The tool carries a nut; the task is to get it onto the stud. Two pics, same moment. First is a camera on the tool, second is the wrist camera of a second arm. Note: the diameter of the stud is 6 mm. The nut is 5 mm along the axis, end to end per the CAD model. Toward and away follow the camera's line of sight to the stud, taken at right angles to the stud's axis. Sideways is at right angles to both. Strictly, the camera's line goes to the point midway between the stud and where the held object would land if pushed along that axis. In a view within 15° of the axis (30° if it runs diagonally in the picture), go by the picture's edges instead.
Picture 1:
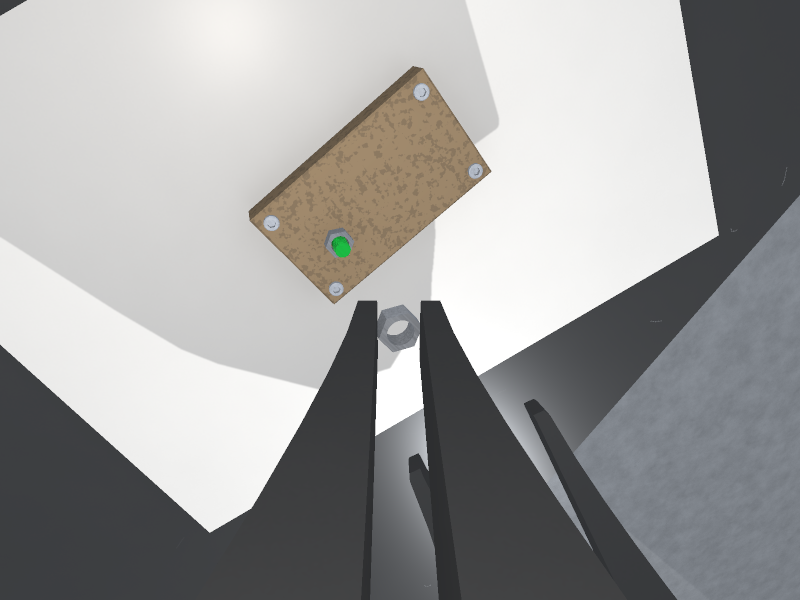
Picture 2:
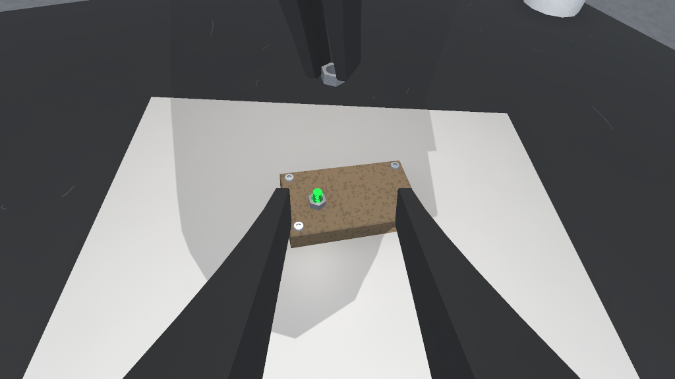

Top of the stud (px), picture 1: [343, 250]
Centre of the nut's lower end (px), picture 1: [395, 323]
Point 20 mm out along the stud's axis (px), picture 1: [353, 271]
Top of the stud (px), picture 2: [317, 192]
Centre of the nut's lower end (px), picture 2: [332, 79]
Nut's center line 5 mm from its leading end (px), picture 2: [333, 69]
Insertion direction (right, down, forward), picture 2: [-0.09, 0.62, 0.78]
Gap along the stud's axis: 72.4 mm
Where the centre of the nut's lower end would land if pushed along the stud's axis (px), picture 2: [323, 183]
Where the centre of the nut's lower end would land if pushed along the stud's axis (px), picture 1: [342, 230]
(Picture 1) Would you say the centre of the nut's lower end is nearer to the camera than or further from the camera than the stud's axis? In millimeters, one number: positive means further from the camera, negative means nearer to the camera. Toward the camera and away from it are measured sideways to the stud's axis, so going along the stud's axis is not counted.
-7.0
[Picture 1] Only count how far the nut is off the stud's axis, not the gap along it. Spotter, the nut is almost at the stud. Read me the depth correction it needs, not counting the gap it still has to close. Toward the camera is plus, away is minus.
-7.0 mm
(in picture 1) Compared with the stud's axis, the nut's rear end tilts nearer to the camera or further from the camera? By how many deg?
0 degrees
